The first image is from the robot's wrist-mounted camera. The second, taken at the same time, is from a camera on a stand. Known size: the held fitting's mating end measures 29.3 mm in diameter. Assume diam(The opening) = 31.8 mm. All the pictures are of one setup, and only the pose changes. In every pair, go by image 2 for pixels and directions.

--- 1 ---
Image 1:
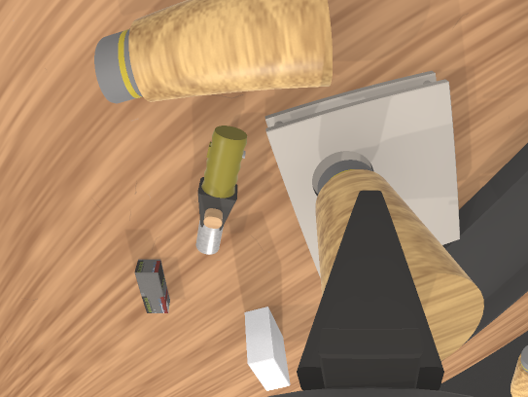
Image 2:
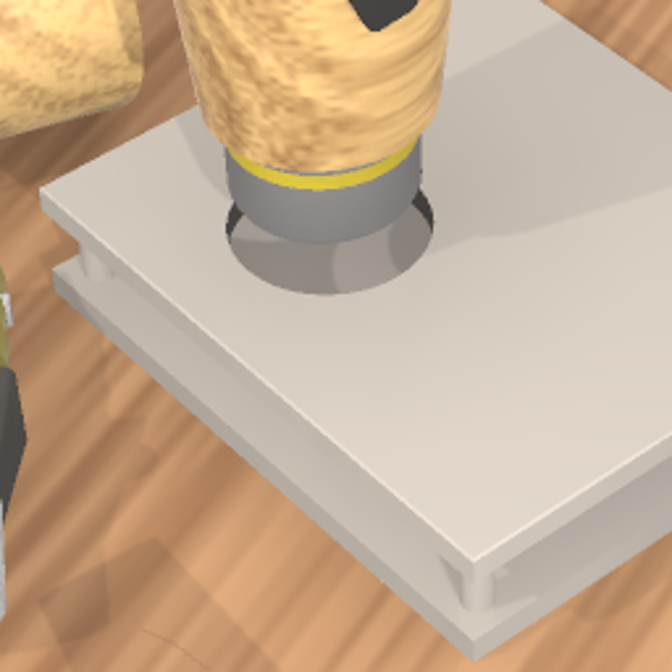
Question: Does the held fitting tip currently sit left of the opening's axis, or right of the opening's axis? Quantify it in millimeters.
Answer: 0 mm
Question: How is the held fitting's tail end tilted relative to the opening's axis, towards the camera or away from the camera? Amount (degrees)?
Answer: 0°
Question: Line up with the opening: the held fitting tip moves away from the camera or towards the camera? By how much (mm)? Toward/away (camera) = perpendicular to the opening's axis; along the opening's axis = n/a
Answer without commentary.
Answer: 1 mm towards
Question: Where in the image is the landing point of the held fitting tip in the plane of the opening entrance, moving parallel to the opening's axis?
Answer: [327, 220]
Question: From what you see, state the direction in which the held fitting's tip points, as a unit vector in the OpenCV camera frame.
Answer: [0.02, 0.64, 0.77]
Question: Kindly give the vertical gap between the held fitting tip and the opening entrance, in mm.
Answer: 8

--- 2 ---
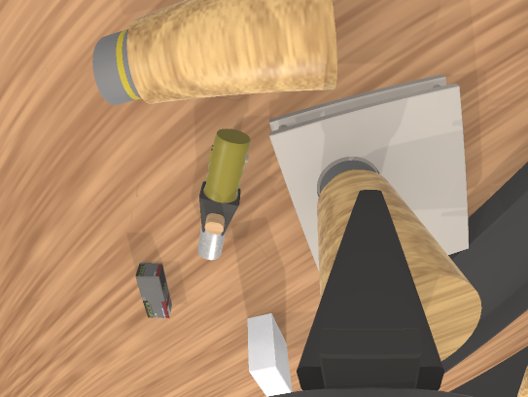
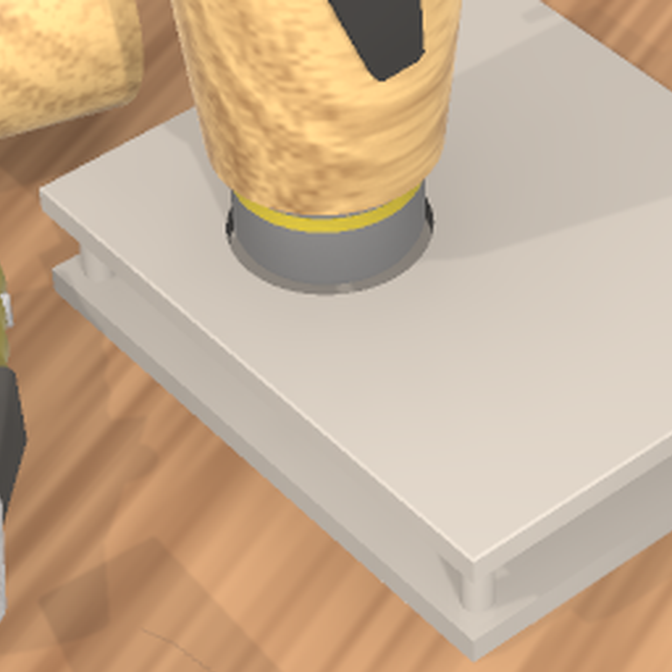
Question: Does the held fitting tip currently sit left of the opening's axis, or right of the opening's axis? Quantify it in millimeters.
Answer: 0 mm
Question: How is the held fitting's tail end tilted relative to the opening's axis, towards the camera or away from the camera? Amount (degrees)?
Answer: 0°
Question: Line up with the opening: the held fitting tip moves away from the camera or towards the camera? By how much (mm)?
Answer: 0 mm
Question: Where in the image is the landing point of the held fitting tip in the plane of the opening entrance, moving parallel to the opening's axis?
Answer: [329, 223]
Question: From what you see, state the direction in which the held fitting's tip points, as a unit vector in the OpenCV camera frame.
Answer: [0.02, 0.64, 0.77]
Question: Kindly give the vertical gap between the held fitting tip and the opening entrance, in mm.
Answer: 0

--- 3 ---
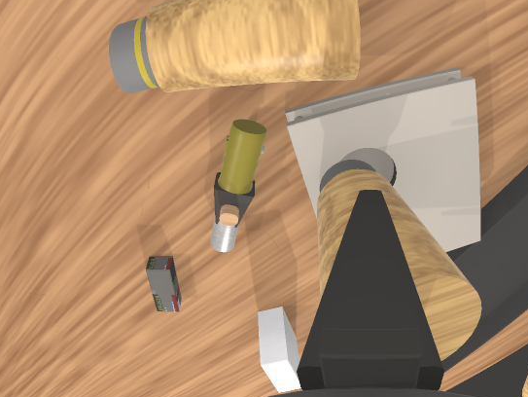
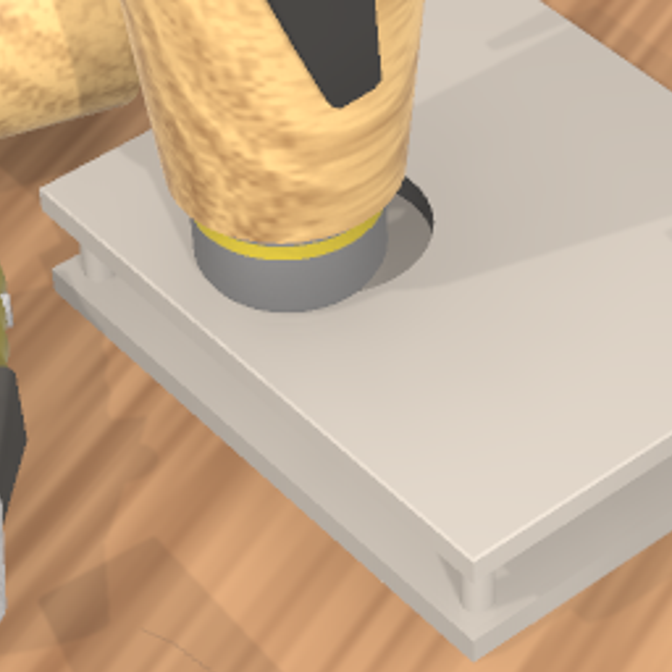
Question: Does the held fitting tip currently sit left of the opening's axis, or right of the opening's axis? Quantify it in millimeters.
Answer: 6 mm left
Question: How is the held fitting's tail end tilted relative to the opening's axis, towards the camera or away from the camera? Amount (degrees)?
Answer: 0°
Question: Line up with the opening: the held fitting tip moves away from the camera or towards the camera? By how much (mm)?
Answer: 6 mm away
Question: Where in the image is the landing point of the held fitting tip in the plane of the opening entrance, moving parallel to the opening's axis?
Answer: [291, 253]
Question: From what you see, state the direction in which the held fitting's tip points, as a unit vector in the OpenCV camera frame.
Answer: [0.02, 0.64, 0.77]
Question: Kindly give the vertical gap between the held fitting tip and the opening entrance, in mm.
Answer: 1
